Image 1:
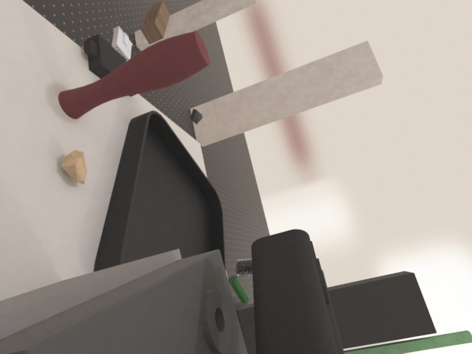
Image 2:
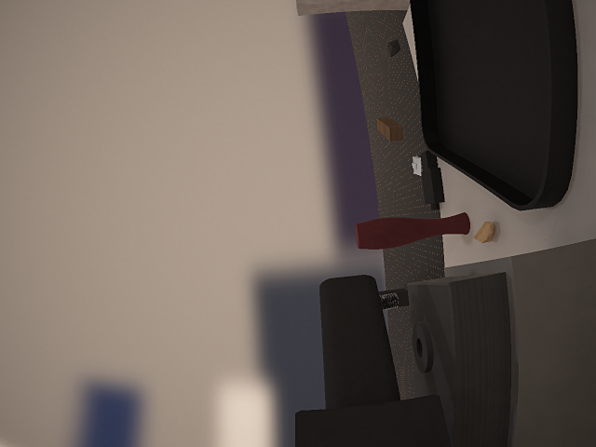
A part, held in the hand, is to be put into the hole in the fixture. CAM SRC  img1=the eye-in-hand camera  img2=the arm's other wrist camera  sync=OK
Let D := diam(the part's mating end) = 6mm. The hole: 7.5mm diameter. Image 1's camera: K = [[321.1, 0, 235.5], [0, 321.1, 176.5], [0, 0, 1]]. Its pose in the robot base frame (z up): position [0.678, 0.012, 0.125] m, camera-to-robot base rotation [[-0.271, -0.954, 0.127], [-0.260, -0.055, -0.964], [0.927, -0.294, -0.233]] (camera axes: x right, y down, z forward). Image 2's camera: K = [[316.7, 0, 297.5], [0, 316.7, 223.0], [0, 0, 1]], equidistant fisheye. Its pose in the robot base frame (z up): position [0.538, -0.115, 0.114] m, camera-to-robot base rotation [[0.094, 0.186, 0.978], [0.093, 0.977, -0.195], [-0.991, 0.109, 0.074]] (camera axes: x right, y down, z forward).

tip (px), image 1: (237, 267)
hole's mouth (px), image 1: (219, 319)
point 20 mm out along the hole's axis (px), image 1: (280, 307)
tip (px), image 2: (396, 300)
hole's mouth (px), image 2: (419, 348)
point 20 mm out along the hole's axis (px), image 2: (364, 356)
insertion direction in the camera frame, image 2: [0.99, -0.11, -0.07]
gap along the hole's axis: 4.7 mm
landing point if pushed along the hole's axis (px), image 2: (407, 298)
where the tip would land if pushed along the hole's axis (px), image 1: (226, 270)
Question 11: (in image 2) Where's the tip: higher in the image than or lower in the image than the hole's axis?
higher
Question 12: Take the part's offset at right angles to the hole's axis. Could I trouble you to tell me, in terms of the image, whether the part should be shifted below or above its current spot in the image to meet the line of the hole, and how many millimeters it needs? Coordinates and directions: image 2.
Below, 19.3 mm
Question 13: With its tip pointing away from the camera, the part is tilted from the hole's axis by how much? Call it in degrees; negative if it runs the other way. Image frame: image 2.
+8.6
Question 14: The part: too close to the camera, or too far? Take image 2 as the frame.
Too far
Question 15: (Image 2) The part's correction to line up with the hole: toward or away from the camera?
Toward
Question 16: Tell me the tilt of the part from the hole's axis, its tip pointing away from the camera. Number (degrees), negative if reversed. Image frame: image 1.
+0.5
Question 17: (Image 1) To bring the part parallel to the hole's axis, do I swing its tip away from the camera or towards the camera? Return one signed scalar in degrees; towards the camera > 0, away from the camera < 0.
+0.5
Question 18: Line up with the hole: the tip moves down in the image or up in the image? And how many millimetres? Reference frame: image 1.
15.3 mm down
